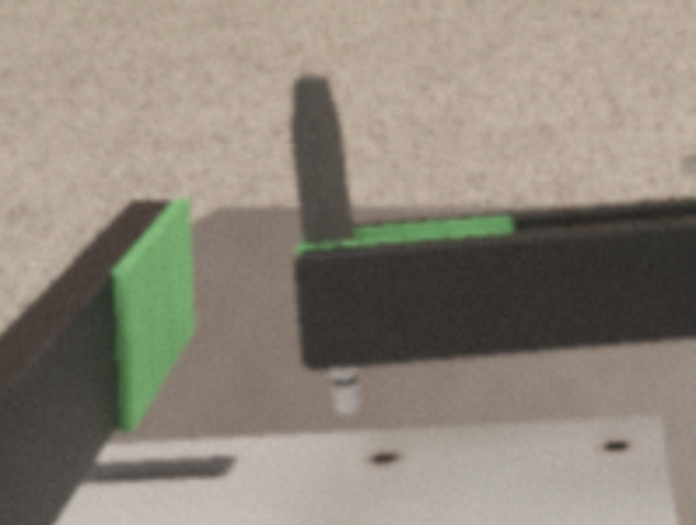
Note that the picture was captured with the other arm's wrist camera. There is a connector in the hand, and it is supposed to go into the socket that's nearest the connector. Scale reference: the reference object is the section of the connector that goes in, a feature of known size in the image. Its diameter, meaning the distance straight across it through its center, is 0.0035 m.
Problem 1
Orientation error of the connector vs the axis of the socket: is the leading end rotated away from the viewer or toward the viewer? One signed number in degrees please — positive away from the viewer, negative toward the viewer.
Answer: +3.9
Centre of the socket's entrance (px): (384, 458)
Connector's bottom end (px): (347, 409)
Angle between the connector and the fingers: 91.1 degrees
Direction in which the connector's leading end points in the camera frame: [0.09, 0.98, 0.20]
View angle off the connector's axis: 65.4 degrees
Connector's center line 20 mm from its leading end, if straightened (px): (334, 269)
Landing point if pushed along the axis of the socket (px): (352, 460)
